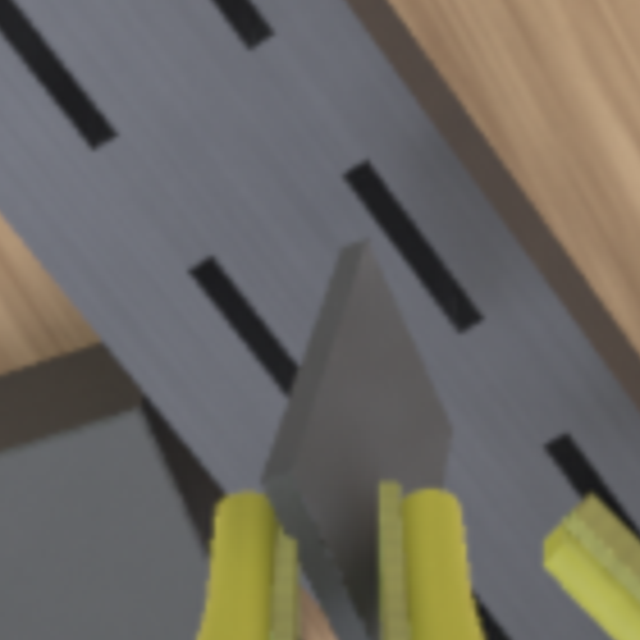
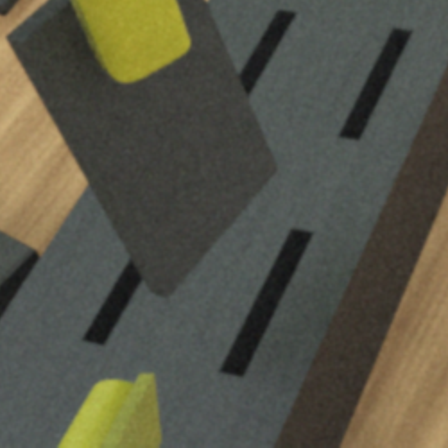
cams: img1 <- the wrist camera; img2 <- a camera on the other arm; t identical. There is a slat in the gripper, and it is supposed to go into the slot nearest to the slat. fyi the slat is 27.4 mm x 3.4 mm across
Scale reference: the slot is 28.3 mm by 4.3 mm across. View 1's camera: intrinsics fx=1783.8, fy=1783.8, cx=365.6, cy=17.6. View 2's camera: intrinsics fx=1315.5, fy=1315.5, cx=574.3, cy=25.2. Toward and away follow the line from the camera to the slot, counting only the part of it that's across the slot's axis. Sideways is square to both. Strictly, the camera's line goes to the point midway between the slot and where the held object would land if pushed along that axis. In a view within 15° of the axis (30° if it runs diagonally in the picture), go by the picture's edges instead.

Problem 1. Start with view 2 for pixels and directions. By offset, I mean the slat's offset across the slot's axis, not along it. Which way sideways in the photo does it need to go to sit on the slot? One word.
right
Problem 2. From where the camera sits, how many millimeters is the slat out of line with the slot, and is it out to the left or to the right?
3 mm, to the left
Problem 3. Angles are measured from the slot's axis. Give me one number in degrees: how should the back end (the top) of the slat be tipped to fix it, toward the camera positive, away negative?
+7.3°
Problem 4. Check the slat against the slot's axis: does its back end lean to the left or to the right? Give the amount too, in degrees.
1.5° left
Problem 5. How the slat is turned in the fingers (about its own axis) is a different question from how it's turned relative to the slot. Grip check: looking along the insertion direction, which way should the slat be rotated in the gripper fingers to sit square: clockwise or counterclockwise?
Clockwise
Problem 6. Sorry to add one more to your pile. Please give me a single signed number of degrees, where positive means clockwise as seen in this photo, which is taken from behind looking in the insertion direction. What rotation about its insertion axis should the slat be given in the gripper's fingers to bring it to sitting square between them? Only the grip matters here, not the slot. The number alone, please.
23.0
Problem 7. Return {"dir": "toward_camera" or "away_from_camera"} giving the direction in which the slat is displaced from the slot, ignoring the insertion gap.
{"dir": "away_from_camera"}
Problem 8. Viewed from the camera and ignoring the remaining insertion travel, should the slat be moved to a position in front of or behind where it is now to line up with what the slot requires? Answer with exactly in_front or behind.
in_front
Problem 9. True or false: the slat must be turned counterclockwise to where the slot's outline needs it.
True
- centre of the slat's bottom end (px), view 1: [398, 338]
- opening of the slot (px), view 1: [414, 248]
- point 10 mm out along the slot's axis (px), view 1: [415, 283]
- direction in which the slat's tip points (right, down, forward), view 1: [0.14, -0.32, 0.94]
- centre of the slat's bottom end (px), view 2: [217, 229]
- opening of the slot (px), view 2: [268, 299]
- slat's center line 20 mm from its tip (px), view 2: [172, 138]
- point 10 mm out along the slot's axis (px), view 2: [253, 265]
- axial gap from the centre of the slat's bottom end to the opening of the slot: 20 mm
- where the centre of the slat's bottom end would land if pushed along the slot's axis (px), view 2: [249, 299]
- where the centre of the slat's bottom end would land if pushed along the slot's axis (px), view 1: [397, 264]
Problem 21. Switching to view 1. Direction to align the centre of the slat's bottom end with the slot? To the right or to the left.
right
